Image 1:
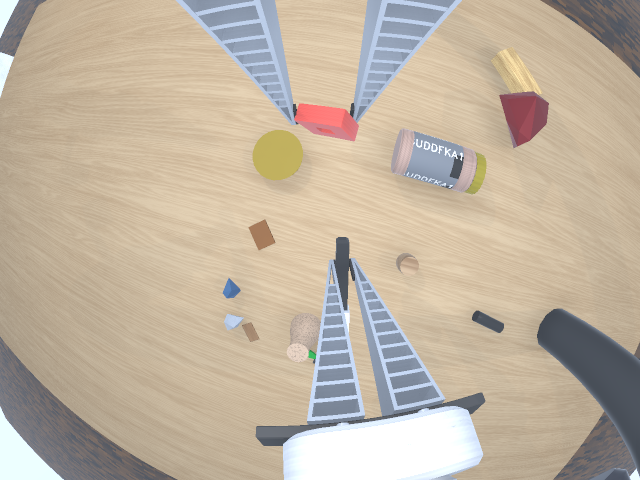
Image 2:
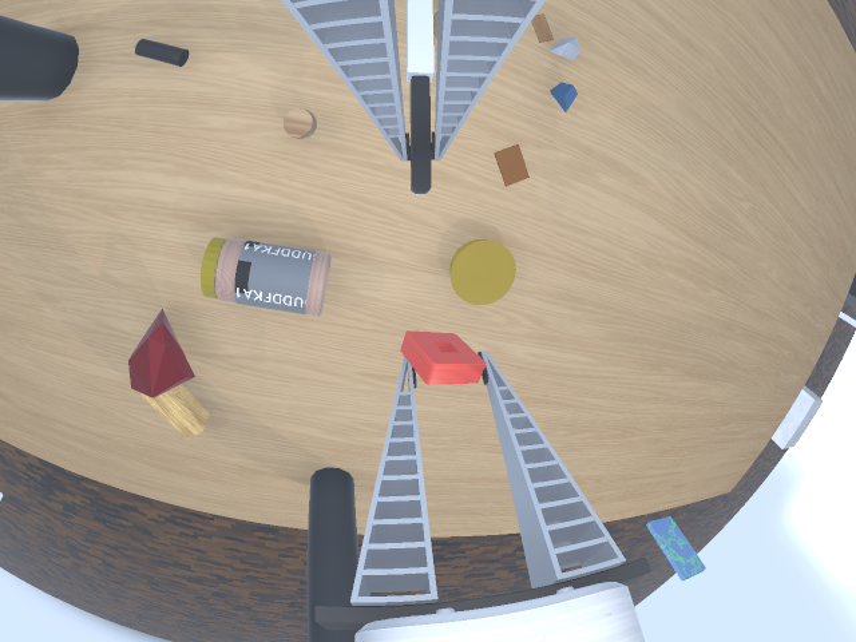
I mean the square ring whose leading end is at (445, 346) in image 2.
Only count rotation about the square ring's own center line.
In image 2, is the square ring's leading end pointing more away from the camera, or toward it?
toward
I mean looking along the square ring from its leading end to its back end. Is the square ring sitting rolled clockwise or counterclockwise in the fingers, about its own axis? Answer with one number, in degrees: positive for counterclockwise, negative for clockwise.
22
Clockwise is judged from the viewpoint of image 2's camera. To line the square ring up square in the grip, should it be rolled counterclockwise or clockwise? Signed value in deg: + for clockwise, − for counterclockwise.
22
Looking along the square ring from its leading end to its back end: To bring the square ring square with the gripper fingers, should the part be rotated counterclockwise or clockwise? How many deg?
22° clockwise
